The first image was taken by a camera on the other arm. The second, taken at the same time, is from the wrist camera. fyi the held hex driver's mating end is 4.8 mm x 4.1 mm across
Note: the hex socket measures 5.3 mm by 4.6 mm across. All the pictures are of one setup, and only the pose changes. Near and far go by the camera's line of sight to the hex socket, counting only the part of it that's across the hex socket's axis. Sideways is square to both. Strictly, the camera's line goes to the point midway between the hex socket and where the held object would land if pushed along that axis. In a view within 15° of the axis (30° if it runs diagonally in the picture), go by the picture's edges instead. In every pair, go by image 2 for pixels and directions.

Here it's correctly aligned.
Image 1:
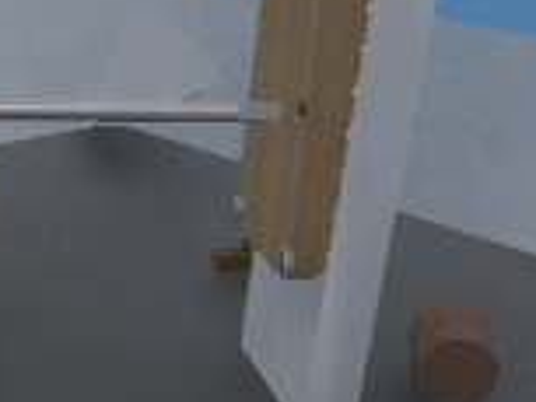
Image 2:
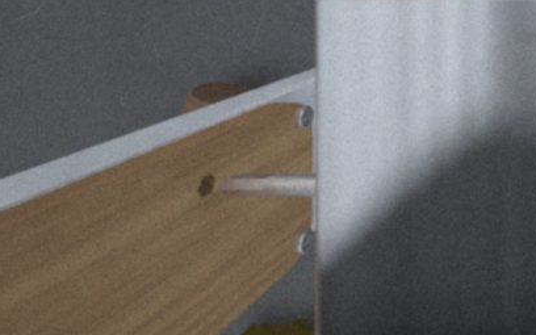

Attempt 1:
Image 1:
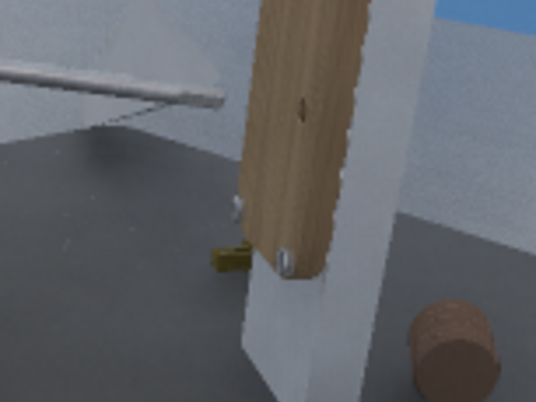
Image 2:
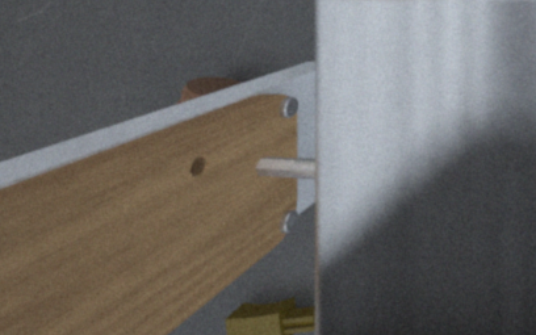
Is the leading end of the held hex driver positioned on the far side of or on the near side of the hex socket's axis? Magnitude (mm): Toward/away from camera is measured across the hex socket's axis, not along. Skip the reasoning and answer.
Near side, 3 mm
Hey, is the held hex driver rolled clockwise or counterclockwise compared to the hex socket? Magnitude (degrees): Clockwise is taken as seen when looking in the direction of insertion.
Clockwise, 10 deg
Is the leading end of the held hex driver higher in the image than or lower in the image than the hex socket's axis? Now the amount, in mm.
0 mm
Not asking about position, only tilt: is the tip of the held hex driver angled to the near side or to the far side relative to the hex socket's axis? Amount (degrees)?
Far side, 6 deg

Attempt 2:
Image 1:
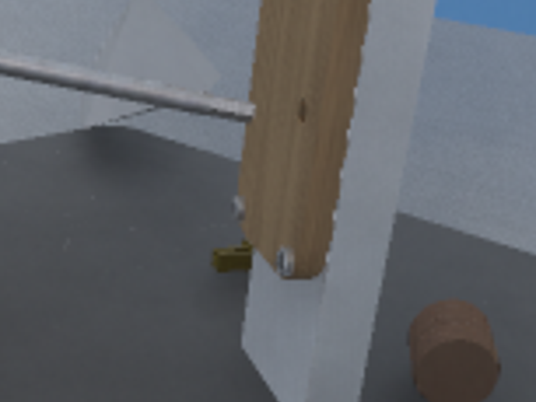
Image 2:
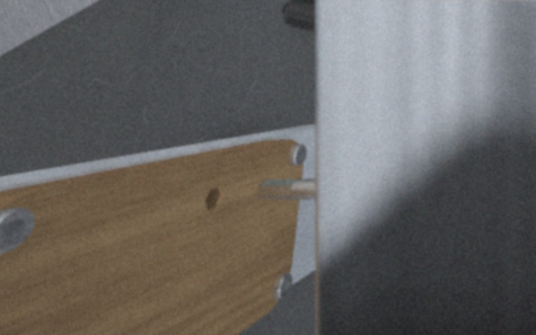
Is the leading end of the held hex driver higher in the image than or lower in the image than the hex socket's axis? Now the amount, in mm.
Higher, 1 mm
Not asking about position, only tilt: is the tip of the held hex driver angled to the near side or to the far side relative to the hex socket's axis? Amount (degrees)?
Far side, 10 deg

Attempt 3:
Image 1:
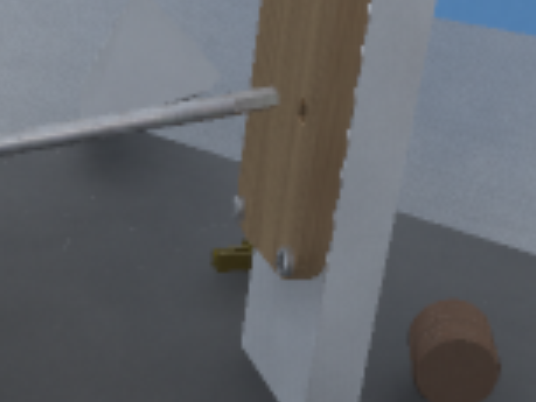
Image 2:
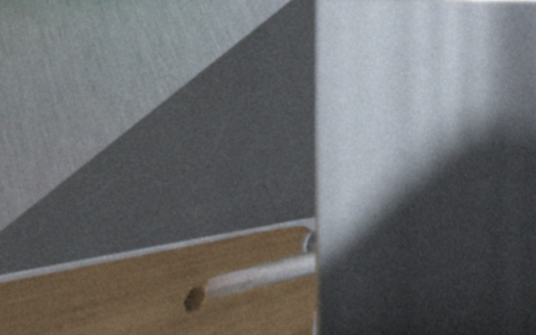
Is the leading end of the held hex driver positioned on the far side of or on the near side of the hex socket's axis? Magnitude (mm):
Near side, 4 mm
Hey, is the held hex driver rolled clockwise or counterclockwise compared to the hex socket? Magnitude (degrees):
Counterclockwise, 6 deg
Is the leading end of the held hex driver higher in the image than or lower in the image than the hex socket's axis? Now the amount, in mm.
Higher, 2 mm
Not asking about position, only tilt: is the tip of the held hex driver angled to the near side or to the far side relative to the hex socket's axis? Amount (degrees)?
Near side, 8 deg

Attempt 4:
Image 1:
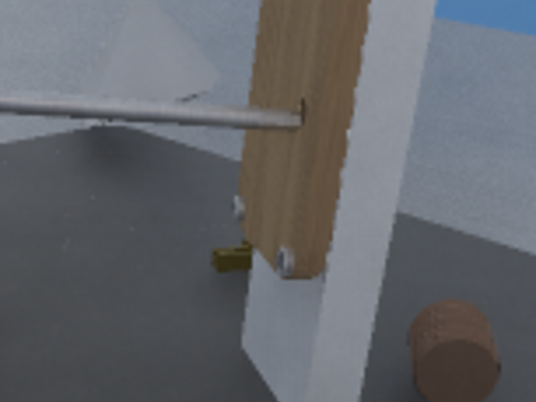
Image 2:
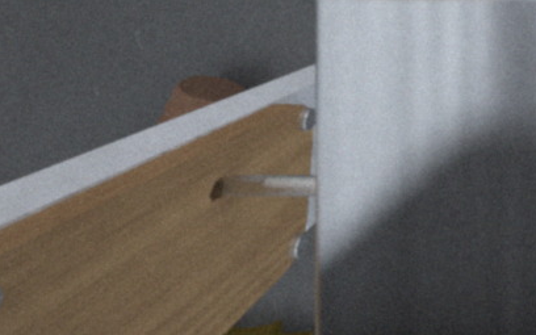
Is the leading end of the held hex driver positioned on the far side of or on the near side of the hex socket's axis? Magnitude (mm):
Far side, 2 mm
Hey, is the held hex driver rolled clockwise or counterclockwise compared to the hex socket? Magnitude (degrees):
Counterclockwise, 17 deg
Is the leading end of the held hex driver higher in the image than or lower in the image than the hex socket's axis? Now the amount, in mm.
Higher, 1 mm
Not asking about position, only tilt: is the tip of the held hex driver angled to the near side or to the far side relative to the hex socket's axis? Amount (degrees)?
Far side, 5 deg
